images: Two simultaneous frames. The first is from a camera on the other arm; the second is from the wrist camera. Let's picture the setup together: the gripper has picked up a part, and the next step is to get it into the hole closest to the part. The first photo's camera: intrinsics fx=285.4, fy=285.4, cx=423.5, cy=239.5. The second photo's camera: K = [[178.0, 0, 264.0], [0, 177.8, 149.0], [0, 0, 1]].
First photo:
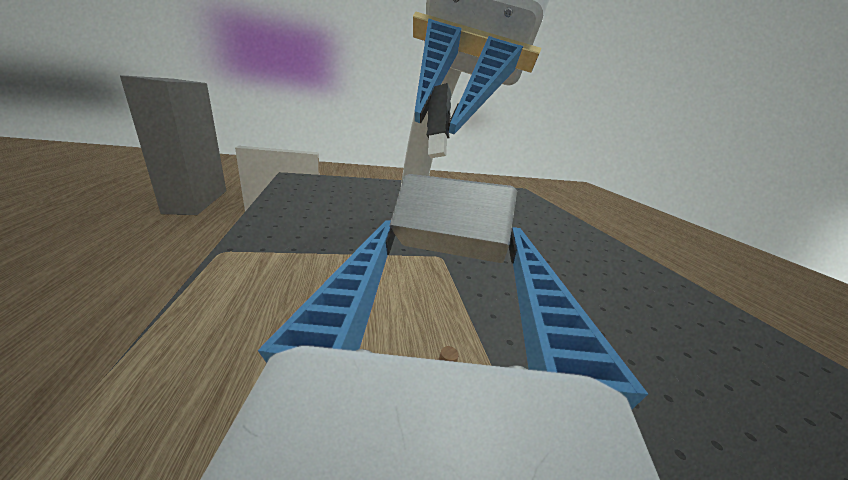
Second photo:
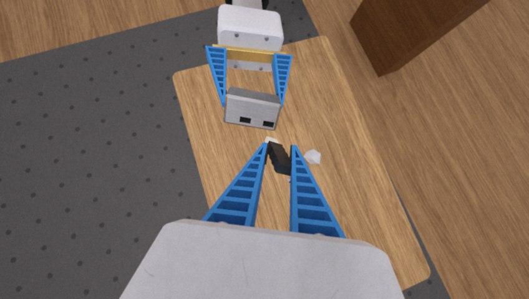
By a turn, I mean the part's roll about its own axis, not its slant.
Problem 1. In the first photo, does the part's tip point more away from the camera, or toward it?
toward
